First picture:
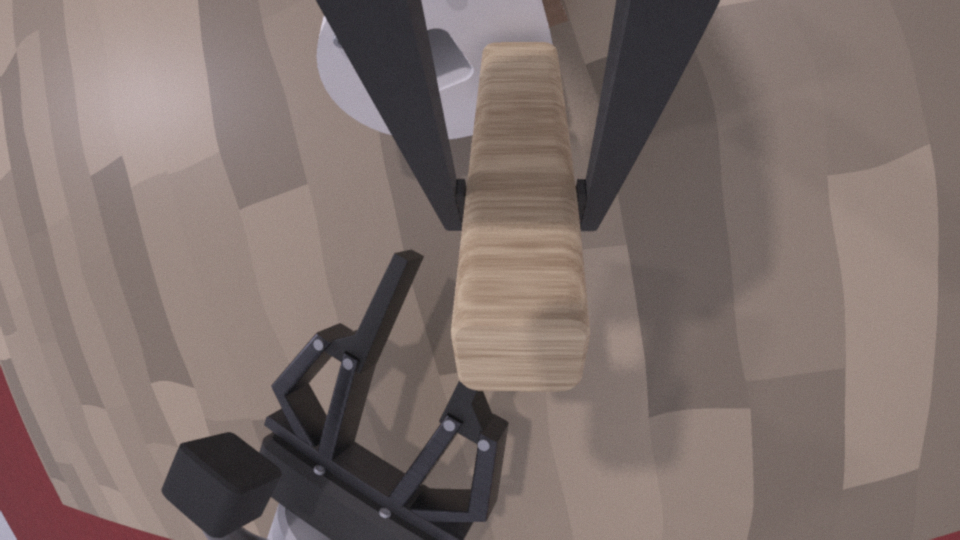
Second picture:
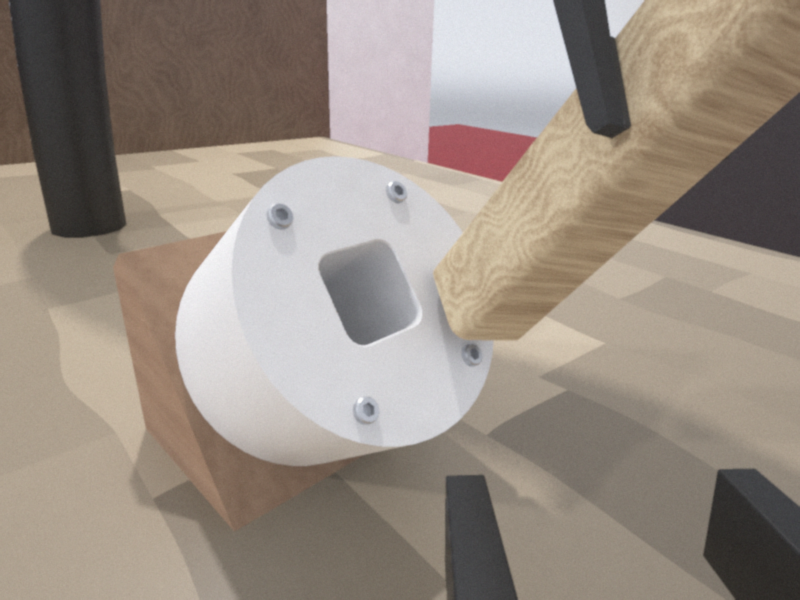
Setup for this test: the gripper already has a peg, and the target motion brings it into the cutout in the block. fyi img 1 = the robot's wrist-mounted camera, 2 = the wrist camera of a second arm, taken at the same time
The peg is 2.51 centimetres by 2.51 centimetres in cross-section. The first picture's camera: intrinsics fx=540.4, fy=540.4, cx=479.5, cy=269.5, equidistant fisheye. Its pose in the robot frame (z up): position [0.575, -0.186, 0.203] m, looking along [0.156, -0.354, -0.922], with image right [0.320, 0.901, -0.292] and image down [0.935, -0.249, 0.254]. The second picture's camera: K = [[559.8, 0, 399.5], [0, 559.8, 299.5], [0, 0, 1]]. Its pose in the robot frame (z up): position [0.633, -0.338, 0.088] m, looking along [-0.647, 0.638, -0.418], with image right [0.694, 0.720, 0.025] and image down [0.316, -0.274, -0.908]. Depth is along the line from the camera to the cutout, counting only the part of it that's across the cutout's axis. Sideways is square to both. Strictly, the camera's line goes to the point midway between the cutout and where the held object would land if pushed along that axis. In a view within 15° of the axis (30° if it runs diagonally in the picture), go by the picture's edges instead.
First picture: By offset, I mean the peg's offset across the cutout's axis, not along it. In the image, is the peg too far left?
No

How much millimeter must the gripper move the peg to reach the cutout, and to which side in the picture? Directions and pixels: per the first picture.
31.5 mm to the left

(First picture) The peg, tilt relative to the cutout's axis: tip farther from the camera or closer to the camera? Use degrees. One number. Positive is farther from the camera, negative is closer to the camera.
+15

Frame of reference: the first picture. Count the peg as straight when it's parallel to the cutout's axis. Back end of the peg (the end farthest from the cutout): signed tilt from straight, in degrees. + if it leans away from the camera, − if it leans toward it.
-15°

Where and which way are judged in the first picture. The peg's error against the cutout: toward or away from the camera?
Away

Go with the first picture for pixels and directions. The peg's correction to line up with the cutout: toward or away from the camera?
Toward

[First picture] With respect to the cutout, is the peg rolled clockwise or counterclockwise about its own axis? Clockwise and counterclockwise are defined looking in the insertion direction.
Clockwise

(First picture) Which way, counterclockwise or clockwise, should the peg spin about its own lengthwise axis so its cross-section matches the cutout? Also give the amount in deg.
22° counterclockwise

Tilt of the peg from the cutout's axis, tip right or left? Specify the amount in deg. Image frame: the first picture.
6° right

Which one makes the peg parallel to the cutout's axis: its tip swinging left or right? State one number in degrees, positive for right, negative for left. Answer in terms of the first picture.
-6
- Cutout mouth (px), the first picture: [426, 64]
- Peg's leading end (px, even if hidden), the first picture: [520, 73]
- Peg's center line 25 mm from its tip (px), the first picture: [520, 111]
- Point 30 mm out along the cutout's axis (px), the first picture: [427, 128]
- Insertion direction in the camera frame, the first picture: [-0.07, -0.89, 0.45]
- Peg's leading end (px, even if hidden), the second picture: [476, 304]
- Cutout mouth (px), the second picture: [372, 290]
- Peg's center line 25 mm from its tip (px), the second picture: [526, 250]
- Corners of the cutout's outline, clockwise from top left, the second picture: [313, 257], [388, 237], [425, 319], [355, 350]
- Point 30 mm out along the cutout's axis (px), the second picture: [441, 246]
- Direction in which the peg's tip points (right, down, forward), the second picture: [-0.42, 0.56, 0.72]
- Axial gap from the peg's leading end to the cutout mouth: 5.6 mm
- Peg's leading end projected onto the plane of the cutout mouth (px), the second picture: [463, 310]
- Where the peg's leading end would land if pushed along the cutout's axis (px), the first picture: [518, 63]
